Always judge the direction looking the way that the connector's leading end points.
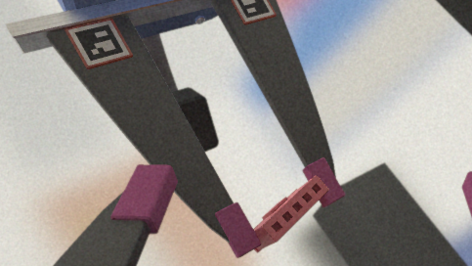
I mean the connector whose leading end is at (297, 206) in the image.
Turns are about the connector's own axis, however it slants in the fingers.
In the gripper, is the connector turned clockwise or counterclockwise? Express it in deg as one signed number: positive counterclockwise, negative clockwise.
-13
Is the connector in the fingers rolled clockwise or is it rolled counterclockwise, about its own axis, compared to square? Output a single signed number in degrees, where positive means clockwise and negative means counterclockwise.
13
